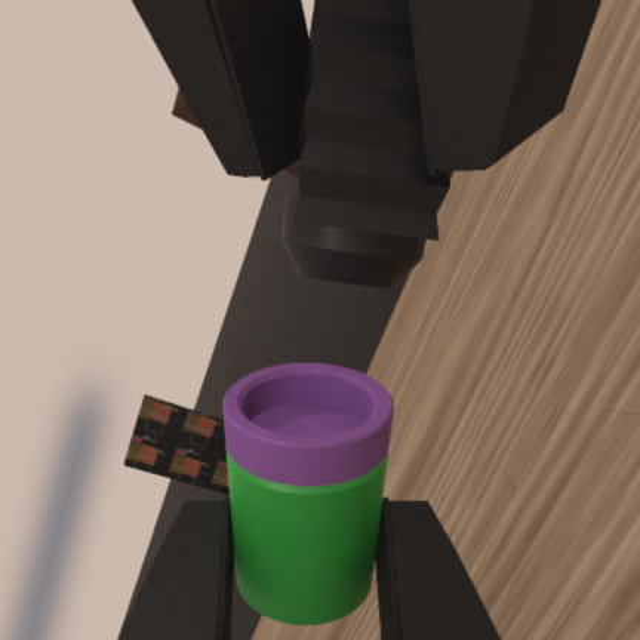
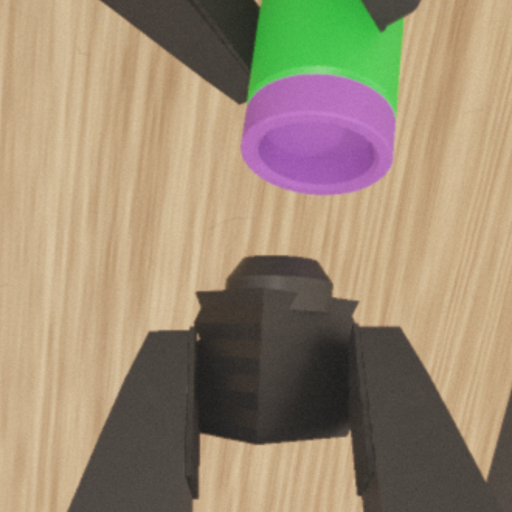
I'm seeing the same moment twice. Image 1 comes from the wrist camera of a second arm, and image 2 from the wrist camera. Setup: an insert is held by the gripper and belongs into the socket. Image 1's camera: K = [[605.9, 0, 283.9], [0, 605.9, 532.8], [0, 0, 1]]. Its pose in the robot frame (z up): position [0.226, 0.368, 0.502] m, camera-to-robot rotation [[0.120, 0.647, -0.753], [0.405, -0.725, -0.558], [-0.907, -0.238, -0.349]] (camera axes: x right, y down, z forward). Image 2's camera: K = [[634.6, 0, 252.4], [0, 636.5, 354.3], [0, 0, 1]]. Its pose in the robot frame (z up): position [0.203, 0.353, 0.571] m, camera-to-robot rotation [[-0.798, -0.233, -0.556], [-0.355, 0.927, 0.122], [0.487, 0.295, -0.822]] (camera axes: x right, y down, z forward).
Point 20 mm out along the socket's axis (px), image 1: x=310, y=273
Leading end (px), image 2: x=280, y=260
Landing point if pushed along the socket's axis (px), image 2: x=291, y=165
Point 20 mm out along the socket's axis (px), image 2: x=304, y=259
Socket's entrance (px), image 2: x=315, y=159
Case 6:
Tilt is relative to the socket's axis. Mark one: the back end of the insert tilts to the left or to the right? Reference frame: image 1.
right
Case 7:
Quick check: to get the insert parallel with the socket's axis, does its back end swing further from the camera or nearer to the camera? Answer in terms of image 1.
Nearer
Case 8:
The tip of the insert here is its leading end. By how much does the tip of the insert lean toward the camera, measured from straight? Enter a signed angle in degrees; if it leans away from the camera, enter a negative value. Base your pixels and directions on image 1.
13.1°
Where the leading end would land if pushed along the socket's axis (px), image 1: x=339, y=401
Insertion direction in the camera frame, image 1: [0.01, 0.76, 0.65]
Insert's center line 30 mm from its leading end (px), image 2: x=272, y=424
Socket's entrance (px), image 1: x=307, y=399
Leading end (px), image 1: x=347, y=279
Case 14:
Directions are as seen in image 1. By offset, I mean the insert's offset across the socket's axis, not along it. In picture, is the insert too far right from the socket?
Yes
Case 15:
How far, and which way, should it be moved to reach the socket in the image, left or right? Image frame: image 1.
5.2 mm left
